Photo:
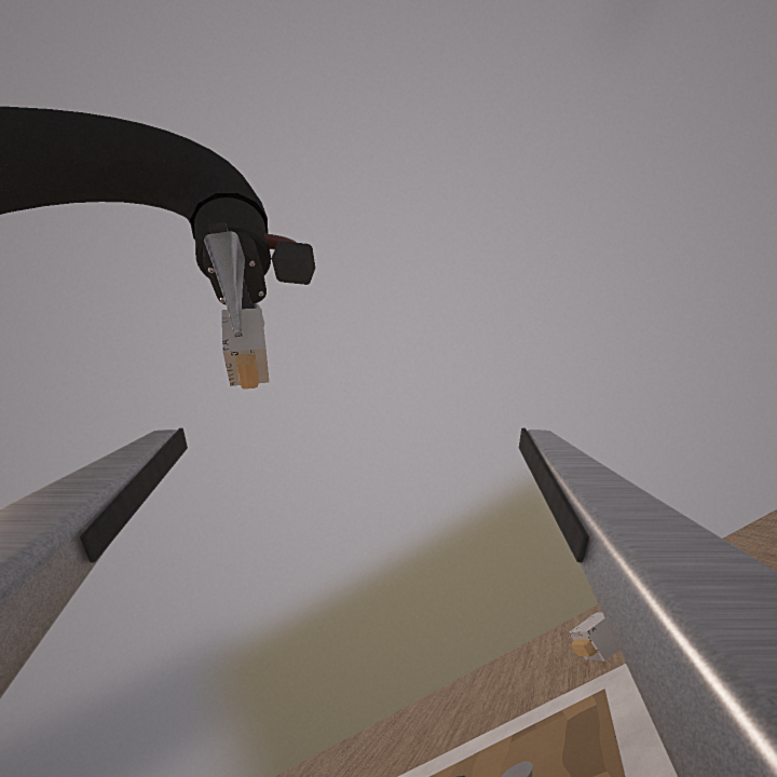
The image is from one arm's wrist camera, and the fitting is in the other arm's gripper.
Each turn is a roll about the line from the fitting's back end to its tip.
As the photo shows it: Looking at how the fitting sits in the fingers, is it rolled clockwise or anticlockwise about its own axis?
Clockwise
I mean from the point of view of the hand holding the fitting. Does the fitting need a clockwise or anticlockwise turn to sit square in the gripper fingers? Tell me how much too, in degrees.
Clockwise, 9°
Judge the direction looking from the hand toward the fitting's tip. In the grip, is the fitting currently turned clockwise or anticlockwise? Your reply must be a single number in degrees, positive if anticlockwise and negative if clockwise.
+9
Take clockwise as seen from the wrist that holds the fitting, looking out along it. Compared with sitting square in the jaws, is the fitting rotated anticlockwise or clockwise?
Anticlockwise
